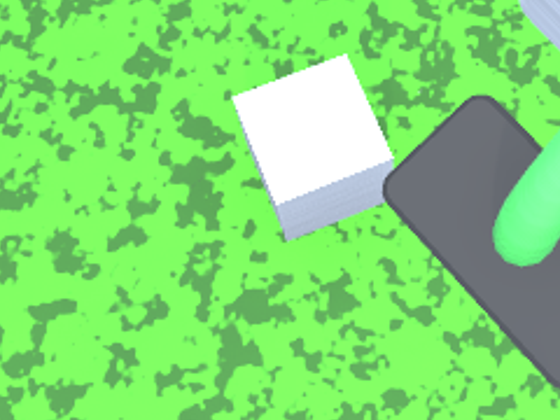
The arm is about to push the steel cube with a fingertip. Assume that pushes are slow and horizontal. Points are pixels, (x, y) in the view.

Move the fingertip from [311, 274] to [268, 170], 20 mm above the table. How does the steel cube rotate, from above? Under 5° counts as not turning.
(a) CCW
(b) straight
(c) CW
c

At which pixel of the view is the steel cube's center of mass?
[315, 150]
